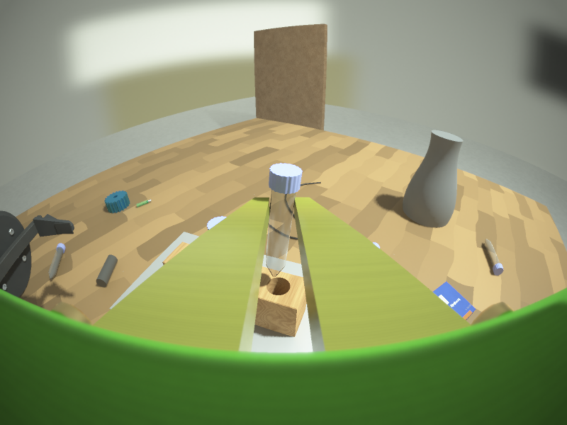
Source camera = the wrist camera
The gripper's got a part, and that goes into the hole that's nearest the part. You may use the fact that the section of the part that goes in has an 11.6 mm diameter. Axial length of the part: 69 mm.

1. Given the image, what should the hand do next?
Tilt the part's top 5.7° left, pivoting on its tip. Move the part 2.3 mm right and 4.6 mm toward the camera. Then push it straight in.

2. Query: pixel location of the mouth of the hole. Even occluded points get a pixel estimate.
(278, 286)

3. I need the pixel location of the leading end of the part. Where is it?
(274, 275)

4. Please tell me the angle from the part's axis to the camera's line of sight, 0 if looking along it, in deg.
41.9°

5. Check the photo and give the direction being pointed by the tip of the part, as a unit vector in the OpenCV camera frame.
[-0.09, 0.83, 0.54]

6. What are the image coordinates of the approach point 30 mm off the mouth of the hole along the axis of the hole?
(277, 249)

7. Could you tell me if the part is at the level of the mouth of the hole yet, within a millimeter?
No

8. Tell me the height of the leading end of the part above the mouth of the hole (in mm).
5.0 mm

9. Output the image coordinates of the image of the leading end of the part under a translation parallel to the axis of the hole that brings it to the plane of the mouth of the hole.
(274, 280)
